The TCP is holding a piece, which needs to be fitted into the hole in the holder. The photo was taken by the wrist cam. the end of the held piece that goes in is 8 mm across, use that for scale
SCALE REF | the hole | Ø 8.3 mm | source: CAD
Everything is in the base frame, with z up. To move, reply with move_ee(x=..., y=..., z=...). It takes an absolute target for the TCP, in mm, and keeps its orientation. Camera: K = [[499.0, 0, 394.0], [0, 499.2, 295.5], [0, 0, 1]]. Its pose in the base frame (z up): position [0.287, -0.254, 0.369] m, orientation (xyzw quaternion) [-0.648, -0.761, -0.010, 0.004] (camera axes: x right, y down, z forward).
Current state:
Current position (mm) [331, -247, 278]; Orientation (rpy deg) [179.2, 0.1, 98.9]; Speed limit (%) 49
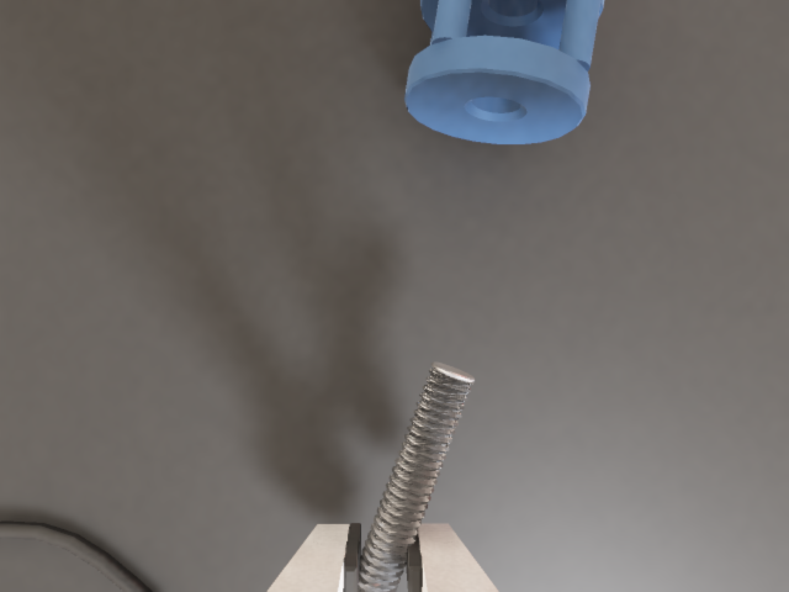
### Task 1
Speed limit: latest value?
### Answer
49%
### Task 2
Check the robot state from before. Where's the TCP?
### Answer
[331, -247, 278]
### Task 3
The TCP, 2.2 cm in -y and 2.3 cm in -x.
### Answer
move_ee(x=308, y=-269, z=278)
